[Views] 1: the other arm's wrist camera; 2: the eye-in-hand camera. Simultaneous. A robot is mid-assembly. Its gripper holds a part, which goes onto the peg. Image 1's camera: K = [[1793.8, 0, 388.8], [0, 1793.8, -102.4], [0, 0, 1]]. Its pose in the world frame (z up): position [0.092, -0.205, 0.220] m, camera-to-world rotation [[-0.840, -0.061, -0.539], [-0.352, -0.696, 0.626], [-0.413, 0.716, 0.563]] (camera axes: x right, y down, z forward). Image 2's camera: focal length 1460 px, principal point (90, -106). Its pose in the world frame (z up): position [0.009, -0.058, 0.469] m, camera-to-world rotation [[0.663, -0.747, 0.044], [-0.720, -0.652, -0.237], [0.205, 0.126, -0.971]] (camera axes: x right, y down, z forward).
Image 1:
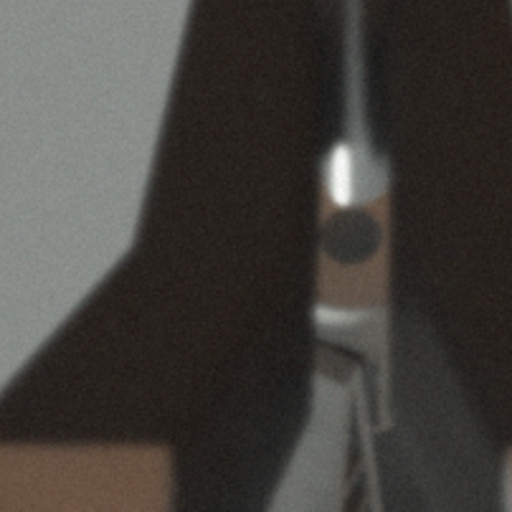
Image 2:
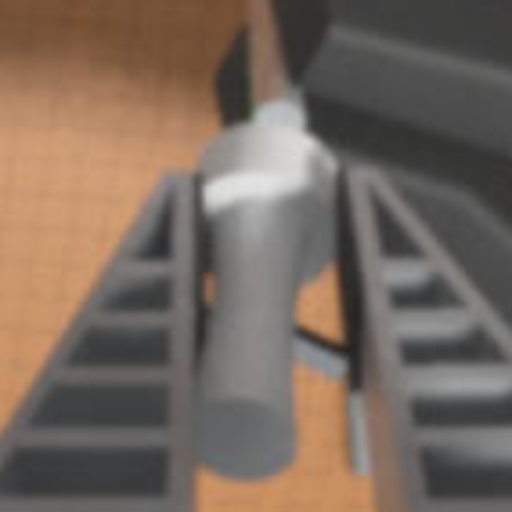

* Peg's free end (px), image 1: (355, 177)
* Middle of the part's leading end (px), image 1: (350, 235)
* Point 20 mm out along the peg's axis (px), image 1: (357, 307)
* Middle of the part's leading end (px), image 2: (266, 181)
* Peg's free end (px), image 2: (279, 121)
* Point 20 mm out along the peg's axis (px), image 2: (290, 247)
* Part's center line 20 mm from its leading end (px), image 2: (251, 325)
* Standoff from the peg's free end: 12.2 mm
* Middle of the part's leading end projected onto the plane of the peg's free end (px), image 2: (260, 109)
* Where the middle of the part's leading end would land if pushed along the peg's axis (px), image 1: (349, 153)
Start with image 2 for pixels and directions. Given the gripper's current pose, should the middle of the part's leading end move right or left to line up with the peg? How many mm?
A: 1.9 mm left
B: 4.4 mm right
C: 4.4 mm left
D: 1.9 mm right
D
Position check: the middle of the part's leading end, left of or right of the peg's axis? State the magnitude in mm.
1.9 mm left
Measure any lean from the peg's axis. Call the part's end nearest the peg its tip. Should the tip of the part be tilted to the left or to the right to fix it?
The tip should be tilted to the left.
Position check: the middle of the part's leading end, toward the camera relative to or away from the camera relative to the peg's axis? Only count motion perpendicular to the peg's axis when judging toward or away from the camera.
Toward
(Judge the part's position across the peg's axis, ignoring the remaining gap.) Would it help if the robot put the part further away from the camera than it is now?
Yes
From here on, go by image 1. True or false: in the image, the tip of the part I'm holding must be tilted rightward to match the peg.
True
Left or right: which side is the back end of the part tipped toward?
Right
